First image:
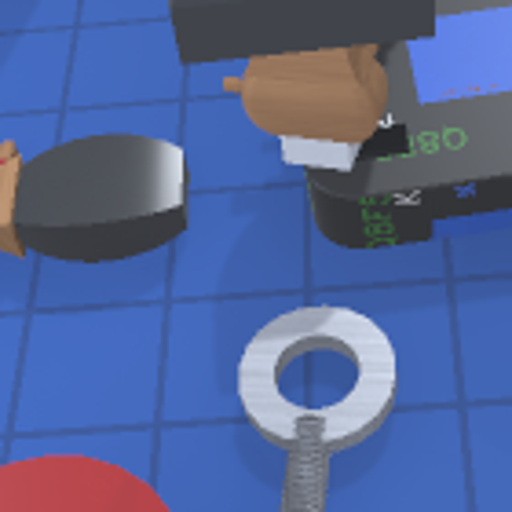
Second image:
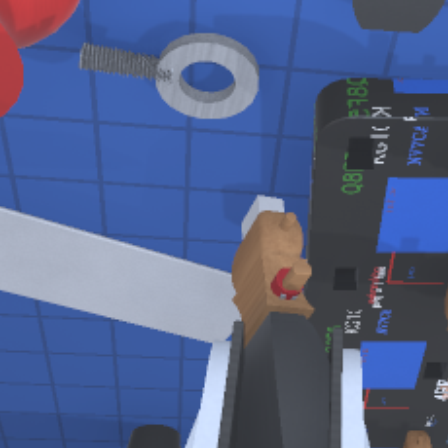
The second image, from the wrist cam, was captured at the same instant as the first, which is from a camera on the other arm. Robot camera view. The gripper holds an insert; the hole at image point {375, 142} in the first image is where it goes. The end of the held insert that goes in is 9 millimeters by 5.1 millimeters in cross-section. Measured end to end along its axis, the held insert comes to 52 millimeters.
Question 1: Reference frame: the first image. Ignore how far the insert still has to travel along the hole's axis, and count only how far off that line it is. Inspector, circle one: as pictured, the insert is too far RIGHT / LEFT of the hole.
Left
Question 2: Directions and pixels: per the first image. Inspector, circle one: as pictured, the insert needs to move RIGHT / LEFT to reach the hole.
Right
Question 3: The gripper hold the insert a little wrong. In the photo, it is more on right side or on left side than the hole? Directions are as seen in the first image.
Left side
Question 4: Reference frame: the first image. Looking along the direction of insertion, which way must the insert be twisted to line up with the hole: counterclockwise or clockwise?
counterclockwise
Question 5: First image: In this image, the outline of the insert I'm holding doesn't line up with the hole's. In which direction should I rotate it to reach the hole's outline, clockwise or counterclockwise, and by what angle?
Counterclockwise, 21°.
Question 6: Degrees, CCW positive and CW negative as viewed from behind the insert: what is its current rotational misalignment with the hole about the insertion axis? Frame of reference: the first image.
-21°
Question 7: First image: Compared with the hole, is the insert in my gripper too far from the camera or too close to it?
It's too close to the camera.
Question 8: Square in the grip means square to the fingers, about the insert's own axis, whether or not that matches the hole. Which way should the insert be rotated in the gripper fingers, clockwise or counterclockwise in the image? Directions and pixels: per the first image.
Counterclockwise
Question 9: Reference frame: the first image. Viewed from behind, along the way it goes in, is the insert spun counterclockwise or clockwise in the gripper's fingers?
clockwise
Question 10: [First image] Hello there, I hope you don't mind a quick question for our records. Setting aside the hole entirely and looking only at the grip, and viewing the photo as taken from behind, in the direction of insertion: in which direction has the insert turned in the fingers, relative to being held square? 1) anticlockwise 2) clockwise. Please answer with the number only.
2
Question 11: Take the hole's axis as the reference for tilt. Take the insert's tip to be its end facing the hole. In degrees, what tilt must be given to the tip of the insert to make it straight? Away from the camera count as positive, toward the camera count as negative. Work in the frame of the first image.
+7°
